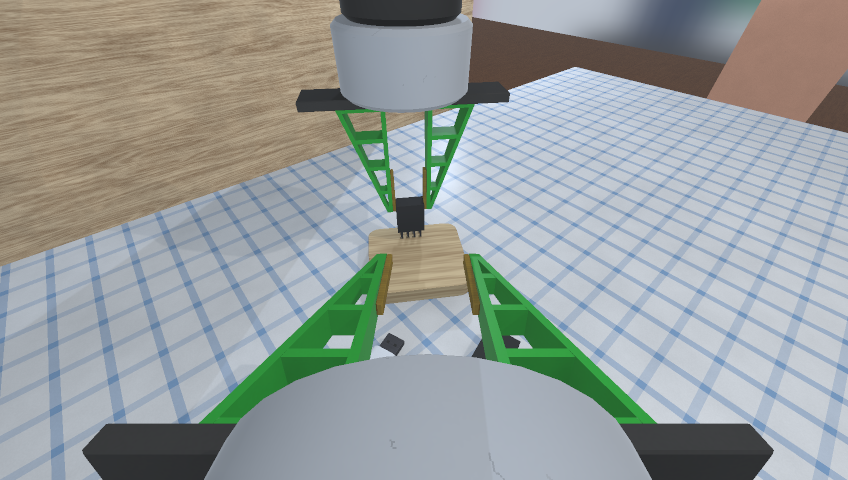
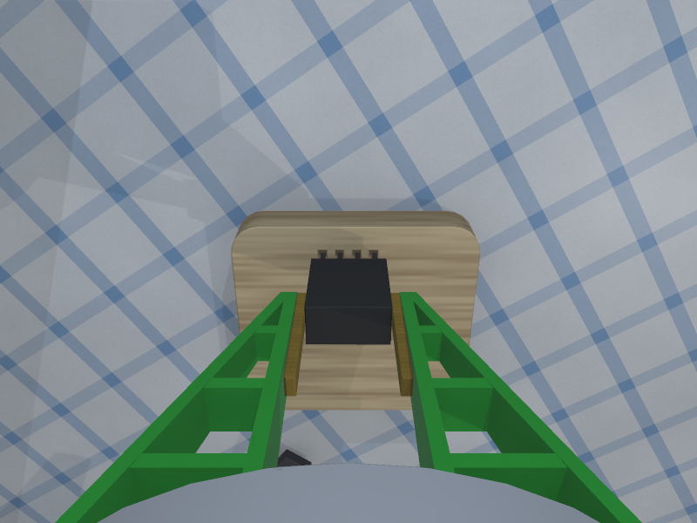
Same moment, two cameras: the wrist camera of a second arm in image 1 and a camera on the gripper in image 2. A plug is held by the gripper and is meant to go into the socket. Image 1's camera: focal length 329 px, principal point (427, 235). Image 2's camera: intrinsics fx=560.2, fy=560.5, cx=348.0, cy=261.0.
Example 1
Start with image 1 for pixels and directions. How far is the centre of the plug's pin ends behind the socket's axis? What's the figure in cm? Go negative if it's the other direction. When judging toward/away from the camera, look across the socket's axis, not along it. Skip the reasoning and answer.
0.0
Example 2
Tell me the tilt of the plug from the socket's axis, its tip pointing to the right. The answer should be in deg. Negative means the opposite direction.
0
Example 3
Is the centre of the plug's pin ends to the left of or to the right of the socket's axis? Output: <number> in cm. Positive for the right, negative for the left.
0.0
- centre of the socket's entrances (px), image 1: (410, 234)
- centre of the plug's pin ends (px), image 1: (410, 234)
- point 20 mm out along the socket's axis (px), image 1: (409, 216)
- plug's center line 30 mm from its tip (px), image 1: (409, 205)
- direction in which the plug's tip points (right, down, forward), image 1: [0.00, 0.74, 0.67]
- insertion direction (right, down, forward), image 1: [-0.01, 0.74, 0.67]
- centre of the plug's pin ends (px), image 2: (348, 262)
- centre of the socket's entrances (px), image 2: (347, 261)
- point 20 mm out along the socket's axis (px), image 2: (347, 295)
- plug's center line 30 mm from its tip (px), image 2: (348, 316)
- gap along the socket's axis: 0.0 cm
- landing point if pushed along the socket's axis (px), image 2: (348, 262)
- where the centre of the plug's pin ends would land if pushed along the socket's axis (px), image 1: (410, 234)
